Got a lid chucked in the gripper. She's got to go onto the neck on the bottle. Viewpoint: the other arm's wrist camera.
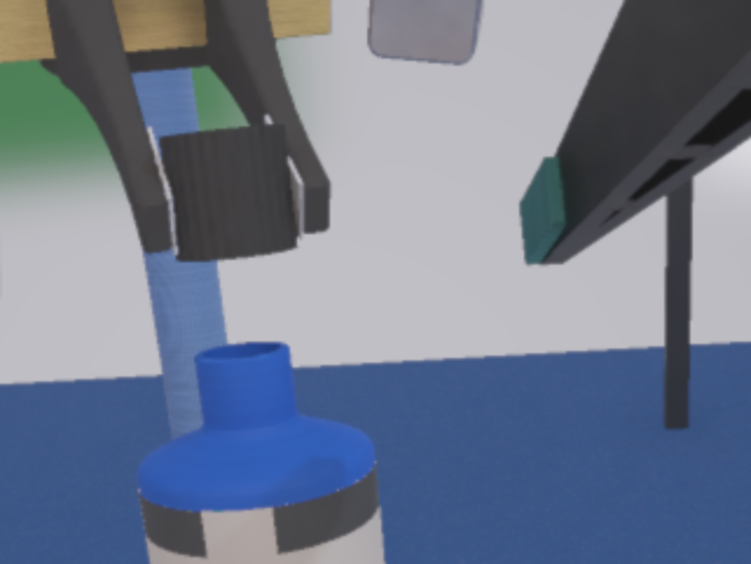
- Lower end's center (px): (236, 253)
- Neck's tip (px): (241, 350)
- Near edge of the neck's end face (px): (242, 358)
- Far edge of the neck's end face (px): (241, 342)
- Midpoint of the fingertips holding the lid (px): (237, 219)
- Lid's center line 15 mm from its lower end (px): (227, 178)
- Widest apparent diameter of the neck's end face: 92 px
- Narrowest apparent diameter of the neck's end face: 16 px
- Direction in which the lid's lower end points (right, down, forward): [0.10, 0.94, 0.32]
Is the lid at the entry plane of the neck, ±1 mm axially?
No
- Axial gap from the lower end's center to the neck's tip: 20.2 mm
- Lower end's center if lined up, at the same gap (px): (229, 254)
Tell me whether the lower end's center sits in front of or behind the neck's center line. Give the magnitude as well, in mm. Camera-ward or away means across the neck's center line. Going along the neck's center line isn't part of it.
Unclear from this view: somewhere between 6.0 mm in front and 6.0 mm behind. A closer look or another angle would help.
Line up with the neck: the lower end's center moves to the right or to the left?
Left
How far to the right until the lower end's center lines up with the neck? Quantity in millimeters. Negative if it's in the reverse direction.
-1.5
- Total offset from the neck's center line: 1.5 mm
